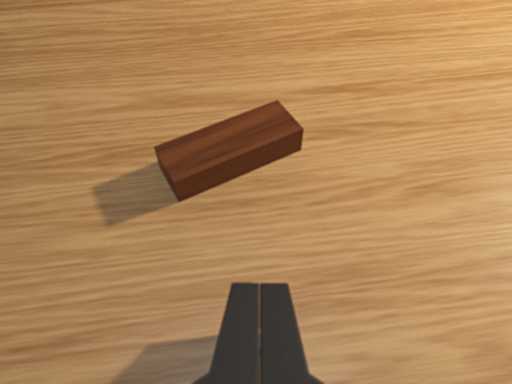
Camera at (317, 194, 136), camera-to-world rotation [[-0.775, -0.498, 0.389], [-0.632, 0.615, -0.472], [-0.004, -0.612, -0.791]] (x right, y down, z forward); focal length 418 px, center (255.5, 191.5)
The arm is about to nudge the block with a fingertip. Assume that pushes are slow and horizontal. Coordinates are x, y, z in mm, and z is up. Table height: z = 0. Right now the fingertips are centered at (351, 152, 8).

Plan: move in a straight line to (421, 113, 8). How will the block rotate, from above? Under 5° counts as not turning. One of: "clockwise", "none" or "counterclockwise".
clockwise
